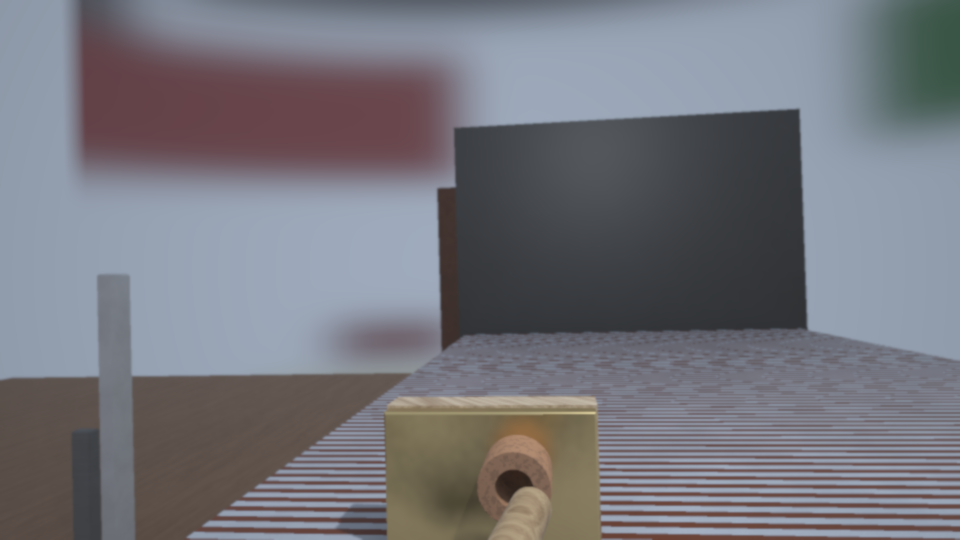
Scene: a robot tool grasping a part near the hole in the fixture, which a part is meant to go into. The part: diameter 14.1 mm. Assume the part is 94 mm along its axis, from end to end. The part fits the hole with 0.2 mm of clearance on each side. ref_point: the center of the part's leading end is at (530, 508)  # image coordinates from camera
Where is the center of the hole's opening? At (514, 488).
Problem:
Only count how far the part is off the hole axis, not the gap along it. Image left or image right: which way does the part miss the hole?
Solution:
Image right
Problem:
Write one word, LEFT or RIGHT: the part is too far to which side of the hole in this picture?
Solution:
RIGHT
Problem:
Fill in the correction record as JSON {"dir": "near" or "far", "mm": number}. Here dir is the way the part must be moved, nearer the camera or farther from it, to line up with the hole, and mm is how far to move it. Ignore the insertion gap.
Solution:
{"dir": "far", "mm": 1.7}
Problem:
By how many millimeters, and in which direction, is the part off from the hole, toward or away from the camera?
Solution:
1.7 mm toward the camera
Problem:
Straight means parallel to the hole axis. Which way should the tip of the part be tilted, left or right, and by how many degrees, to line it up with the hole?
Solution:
Left, 7 degrees
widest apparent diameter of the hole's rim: 40 px
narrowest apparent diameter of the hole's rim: 38 px
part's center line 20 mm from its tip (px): (519, 532)
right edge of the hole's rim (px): (533, 492)
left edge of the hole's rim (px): (494, 485)
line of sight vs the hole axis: 19°
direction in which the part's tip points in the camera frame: [0.25, 0.01, 0.97]
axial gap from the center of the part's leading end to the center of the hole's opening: 19.6 mm
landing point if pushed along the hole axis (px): (533, 487)
